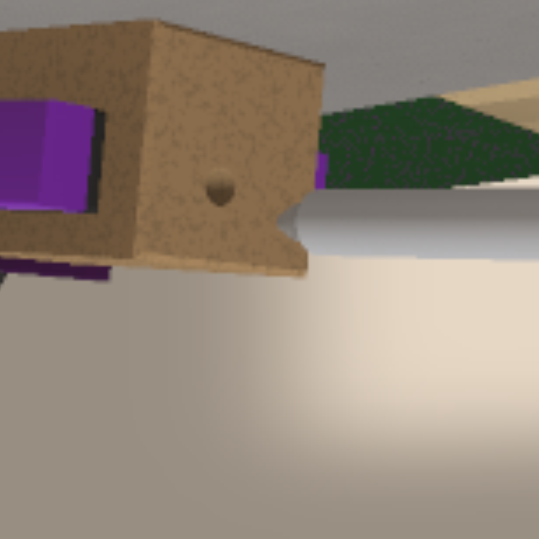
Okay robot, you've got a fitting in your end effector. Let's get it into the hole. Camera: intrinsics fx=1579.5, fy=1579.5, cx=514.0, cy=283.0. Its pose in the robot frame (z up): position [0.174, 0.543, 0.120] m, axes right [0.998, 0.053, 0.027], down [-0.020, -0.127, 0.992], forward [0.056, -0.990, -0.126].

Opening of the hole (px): [220, 186]
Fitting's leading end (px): [282, 222]
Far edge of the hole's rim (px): [235, 187]
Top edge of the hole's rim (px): [220, 167]
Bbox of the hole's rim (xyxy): [205, 167, 235, 206]
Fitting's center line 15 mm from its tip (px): [400, 223]
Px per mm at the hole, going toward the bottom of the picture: 9.8
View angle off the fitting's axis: 46 degrees
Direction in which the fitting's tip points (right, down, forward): [-0.81, -0.03, 0.58]
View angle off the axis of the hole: 42 degrees
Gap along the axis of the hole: 10 mm
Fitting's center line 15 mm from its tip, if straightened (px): [396, 226]
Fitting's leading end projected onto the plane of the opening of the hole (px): [214, 220]
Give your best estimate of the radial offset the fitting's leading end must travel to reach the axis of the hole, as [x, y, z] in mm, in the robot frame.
[0.6, 0.0, -3.5]
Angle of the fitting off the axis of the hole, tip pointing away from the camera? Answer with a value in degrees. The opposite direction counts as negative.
-2
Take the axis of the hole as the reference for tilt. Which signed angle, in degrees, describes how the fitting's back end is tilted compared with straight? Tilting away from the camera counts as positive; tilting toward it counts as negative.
+2°
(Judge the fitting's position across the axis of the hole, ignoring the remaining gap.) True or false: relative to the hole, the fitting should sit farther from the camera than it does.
True
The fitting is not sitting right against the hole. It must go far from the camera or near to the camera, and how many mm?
Far from the camera, by 1 mm.
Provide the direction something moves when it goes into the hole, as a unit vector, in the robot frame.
[-0.76, -0.63, -0.14]
